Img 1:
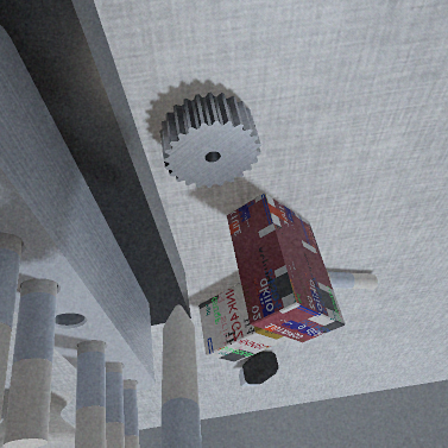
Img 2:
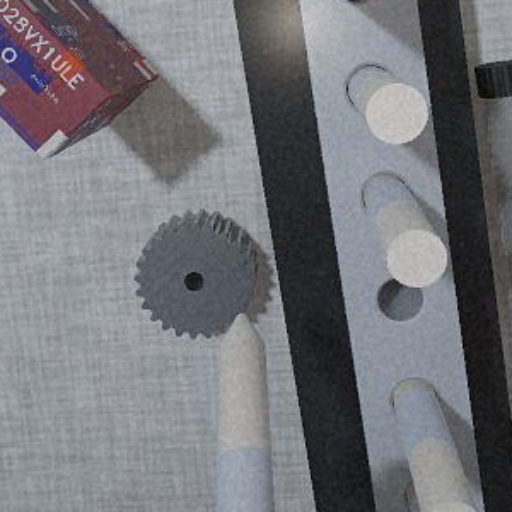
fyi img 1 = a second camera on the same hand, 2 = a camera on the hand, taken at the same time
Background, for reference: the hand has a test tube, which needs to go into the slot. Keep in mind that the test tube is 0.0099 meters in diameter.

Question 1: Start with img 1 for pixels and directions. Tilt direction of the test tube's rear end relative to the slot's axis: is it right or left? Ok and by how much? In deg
7 deg left

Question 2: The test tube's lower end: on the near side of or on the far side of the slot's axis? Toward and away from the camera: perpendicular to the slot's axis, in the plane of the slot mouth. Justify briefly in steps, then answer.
Img 1: tip at (178, 307), slot at (68, 321)
Img 2: tip at (242, 317), slot at (400, 301)
Let g be the gap along the axis, d the offset away from img 1's camera, and s the offset to the right in img 1
s ≈ 35.6 mm
In img 1 it looks -2.8 mm out along the axis: 0.92 g + 0.4 d - 0.05 s = -2.8
In img 2 it looks -7.4 mm out along the axis: 0.42 g - 0.82 d - 0.39 s = -7.4
Solving: g = 1.9 mm, d = -6.9 mm
Answer: Near side

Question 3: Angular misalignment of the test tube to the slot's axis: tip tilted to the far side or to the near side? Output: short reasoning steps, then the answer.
If it were straight, the test tube would be seen about 66° from end-on
It's seen about 45° from end-on
Its rear end leans 66 - 45 = 21° to the near side, so its tip points to the far side
Answer: Far side
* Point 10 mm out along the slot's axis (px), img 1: (67, 351)
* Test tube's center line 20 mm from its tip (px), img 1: (179, 359)
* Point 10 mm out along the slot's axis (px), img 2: (408, 320)
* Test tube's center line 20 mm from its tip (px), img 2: (243, 391)
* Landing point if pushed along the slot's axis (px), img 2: (242, 314)
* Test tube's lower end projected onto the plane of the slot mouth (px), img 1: (178, 302)

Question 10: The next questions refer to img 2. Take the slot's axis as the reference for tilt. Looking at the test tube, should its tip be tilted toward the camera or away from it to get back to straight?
away

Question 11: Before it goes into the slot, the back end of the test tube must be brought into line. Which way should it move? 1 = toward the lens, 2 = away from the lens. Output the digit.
1
